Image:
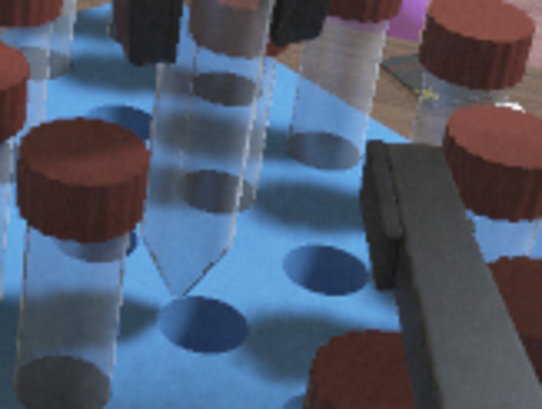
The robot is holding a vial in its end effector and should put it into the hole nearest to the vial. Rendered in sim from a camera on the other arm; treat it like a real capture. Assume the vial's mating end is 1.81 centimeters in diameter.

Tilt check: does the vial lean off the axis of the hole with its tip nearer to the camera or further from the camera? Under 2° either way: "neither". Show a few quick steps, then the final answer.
If it were straight, the vial would be seen about 54° from end-on
It's seen about 42° from end-on
Its top leans 54 - 42 = 12° nearer to the camera, so its tip points further from the camera
Answer: further
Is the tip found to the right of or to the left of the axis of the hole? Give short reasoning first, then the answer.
Tip at (178, 288), hole at (203, 324)
Gap along the axis ≈ 6.1 mm
Pushed straight in, it lands at (175, 312)
Its miss has a component of 29.4 px to the left
Scale that way ≈ 4.97 px/mm
Offset = 29.4 / 4.97 = 5.9 mm
Answer: left
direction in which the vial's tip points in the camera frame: [-0.07, 0.75, 0.65]
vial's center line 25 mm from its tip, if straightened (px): (192, 183)
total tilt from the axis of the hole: 12°
